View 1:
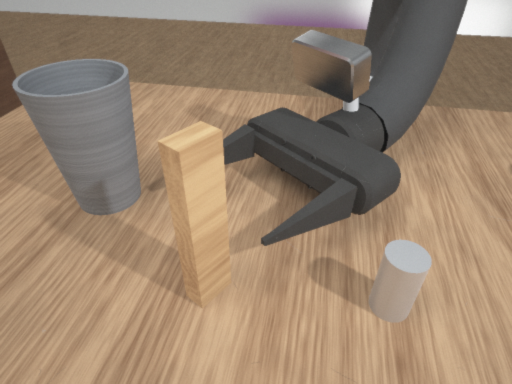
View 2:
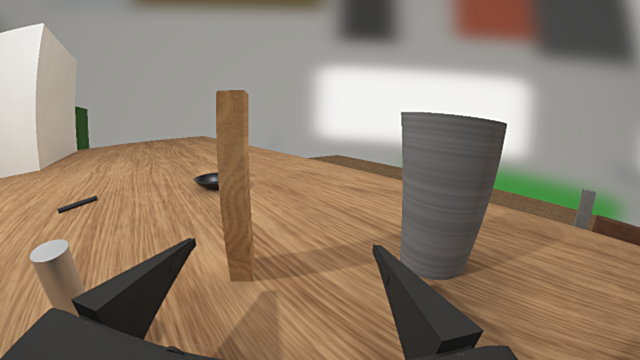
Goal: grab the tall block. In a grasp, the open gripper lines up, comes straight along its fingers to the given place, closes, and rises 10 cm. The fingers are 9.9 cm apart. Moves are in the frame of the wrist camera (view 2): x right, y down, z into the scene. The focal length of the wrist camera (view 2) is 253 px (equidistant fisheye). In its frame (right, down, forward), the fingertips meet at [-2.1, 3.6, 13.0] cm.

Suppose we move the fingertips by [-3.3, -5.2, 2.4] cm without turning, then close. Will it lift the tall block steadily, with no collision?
Yes

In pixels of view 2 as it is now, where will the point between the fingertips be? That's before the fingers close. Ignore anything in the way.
[235, 155]

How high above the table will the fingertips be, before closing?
8.3 cm
